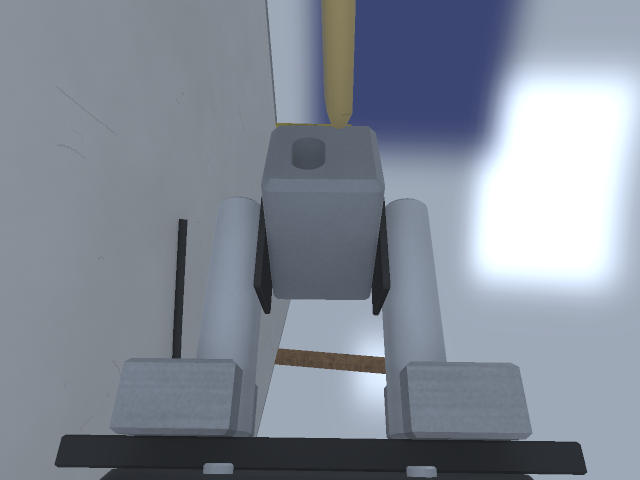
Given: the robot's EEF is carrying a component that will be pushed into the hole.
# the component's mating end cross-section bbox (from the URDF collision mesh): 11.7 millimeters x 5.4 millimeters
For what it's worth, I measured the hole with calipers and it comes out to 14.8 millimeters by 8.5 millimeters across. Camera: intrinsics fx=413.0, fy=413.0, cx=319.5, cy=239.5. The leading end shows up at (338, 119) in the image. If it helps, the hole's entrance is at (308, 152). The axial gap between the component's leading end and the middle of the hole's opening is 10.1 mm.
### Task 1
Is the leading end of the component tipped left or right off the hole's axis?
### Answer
Right
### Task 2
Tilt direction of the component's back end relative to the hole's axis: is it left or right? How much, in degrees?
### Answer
Left, 2°
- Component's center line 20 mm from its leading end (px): (337, 27)
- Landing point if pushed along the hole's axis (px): (336, 158)
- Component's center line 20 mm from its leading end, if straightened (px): (341, 21)
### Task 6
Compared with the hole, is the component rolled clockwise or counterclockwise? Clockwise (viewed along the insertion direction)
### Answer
Counterclockwise
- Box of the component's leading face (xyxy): [329, 110, 346, 128]
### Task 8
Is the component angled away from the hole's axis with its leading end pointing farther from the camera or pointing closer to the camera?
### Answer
Farther
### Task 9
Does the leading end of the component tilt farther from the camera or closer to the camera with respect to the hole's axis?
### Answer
Farther
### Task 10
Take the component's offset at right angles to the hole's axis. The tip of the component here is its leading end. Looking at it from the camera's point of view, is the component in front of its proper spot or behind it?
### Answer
front
